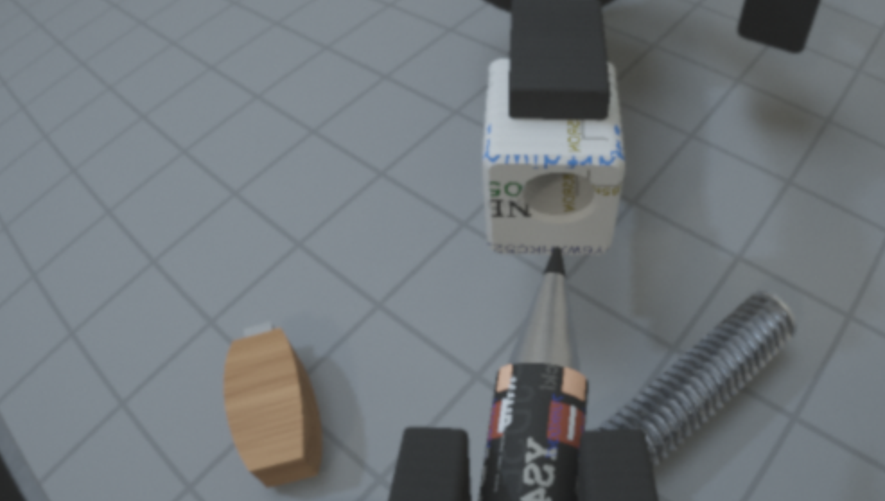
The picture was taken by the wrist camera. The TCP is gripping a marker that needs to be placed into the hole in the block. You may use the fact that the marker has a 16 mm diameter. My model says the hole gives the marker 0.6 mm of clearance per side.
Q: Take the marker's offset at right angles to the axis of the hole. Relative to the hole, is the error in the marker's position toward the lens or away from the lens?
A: Toward the lens
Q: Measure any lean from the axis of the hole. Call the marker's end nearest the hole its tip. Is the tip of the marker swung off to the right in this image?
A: Yes.
